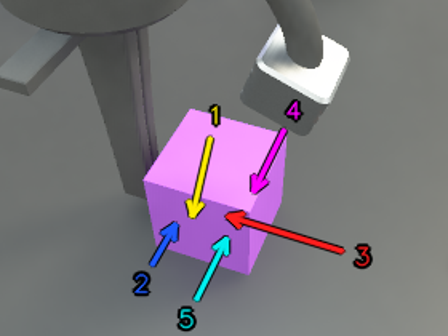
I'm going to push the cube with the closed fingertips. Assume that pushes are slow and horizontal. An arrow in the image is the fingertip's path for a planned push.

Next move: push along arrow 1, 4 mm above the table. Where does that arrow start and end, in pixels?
From (210, 138) to (192, 215)

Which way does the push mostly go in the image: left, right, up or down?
down

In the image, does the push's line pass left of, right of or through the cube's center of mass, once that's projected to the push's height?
Left of it

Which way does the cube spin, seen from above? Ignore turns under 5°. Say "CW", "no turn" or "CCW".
CCW
